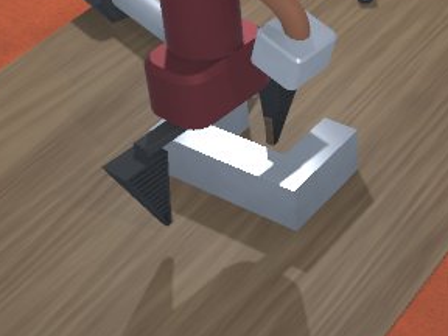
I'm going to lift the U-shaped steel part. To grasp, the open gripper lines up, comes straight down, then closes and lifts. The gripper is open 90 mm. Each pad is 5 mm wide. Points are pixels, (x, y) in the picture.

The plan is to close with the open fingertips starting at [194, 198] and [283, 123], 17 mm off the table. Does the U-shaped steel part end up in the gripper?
Yes
